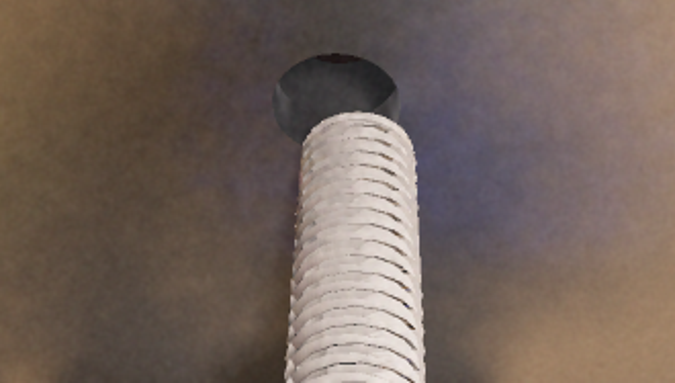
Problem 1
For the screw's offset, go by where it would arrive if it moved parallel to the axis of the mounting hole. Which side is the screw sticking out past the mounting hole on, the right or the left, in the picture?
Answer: right
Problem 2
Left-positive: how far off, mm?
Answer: -2.3 mm
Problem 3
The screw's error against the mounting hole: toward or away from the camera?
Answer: Away
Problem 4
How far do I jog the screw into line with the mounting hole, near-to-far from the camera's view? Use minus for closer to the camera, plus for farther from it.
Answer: -4.7 mm
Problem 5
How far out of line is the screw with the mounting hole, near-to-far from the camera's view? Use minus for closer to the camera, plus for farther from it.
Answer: +4.7 mm
